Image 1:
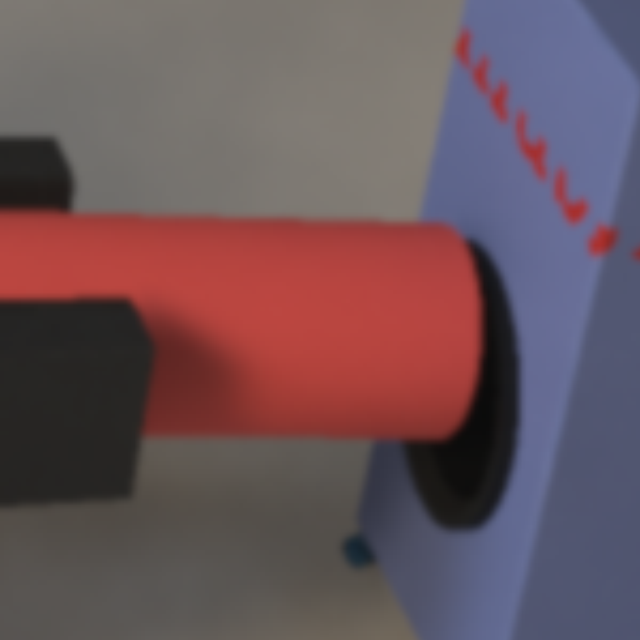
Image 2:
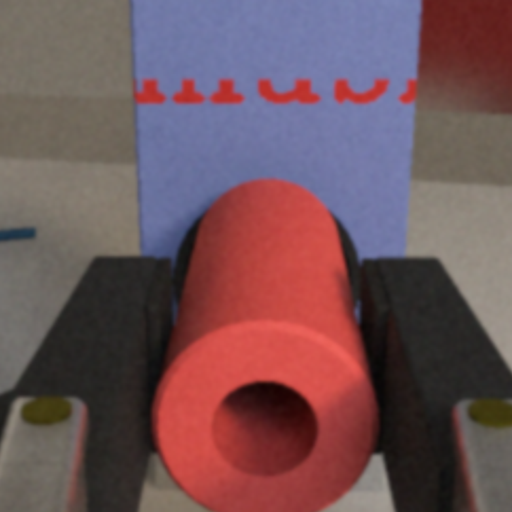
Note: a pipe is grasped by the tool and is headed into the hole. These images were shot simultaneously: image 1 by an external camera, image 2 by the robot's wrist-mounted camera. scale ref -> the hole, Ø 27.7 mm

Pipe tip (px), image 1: [439, 330]
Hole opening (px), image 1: [448, 384]
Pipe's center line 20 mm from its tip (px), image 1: [280, 328]
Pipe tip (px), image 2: [267, 248]
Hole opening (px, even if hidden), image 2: [267, 283]
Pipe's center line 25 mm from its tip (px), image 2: [267, 293]
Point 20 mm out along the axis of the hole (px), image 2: [267, 324]
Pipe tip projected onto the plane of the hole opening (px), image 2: [267, 244]
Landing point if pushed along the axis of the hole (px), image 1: [460, 330]
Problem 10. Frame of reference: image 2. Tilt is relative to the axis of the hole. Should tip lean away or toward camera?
toward
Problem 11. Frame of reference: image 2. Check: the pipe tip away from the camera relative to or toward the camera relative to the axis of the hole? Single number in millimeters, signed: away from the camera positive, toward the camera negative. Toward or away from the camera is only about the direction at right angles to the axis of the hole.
-7.8
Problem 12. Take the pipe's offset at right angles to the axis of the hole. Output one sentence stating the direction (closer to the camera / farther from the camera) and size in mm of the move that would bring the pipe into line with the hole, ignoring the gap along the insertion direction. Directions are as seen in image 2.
Move it 7.8 mm farther from the camera.
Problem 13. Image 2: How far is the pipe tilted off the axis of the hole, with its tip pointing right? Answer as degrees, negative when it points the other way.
0
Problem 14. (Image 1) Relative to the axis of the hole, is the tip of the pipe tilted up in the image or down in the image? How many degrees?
Down, 2°
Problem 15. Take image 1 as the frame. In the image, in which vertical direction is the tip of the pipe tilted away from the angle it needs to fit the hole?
Down
